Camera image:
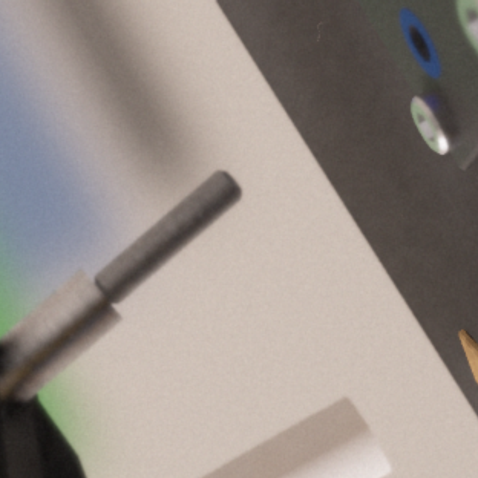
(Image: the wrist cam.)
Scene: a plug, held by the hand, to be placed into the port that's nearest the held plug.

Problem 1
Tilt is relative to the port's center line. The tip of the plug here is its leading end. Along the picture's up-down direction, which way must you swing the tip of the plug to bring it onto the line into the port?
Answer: Downward

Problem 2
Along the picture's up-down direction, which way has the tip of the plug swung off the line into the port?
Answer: Upward

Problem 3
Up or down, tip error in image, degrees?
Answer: Up 10°

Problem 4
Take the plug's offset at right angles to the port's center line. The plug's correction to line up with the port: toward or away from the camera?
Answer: Away

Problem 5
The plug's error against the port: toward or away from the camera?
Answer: Toward

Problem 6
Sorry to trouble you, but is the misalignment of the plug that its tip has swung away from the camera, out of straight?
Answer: Yes

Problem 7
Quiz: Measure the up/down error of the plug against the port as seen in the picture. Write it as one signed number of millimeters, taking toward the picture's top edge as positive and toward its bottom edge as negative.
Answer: -2.3 mm

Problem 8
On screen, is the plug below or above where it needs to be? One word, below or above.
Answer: below
